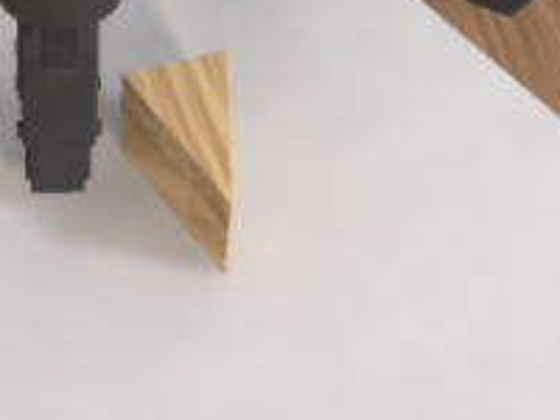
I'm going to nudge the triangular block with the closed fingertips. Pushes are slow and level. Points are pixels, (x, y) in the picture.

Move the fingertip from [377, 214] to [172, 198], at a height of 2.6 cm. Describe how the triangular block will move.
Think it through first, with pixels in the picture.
In the picture, it goes mostly left.
The center of mass is at [190, 144]. Projected to the push's height, it's at [191, 126].
The push's line passes below the center of mass.
Pushing left, below the center of mass, turns it clockwise.
Answer: It slides, and turns clockwise by about 50° (seen from above).
